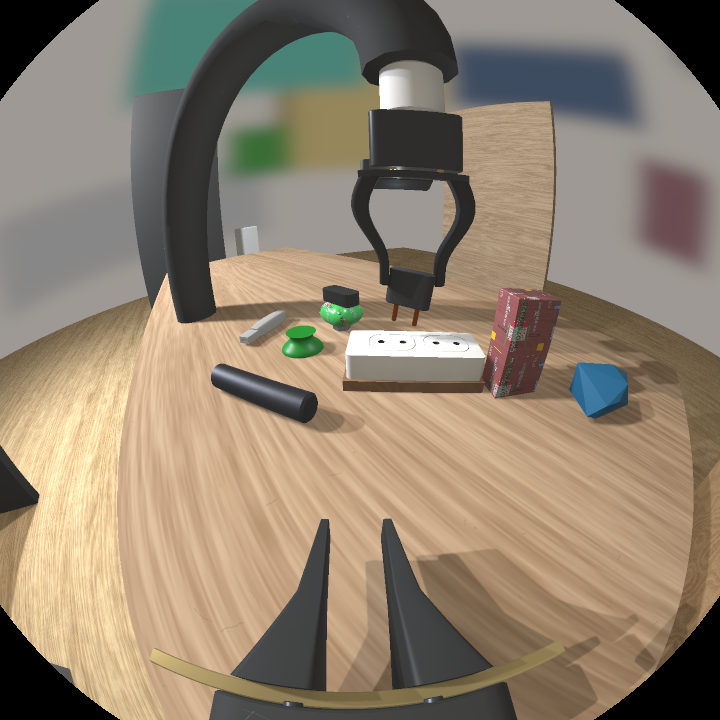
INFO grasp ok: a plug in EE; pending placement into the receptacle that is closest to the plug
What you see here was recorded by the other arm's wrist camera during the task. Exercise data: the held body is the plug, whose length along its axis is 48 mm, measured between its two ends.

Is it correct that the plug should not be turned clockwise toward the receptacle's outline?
Yes

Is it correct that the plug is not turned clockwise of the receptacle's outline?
No

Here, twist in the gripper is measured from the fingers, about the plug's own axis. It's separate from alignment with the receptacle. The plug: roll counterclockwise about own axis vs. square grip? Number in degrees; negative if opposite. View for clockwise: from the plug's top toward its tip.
-16

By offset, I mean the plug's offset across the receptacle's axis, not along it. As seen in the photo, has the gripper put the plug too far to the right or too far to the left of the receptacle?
It has put it too far to the right.

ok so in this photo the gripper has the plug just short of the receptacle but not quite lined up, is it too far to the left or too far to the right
too far to the right

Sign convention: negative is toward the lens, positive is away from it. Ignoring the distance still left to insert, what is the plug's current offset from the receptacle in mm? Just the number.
13

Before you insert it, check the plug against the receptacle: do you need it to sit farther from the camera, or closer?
Closer

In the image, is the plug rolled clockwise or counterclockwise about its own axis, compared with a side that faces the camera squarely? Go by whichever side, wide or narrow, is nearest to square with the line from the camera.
clockwise

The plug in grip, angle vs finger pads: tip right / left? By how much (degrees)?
7° left

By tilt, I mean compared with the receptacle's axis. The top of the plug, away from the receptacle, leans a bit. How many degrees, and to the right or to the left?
7° to the right

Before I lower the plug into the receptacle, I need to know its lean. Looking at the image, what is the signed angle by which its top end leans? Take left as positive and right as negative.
-7°
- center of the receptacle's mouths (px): (392, 341)
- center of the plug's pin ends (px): (403, 322)
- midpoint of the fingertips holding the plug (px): (411, 284)
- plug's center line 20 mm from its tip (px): (407, 301)
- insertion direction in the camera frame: [0.02, 0.88, 0.48]
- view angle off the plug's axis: 69°
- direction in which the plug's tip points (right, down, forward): [-0.10, 0.87, 0.48]
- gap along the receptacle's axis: 13 mm
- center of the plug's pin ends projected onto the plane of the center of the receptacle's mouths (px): (403, 336)
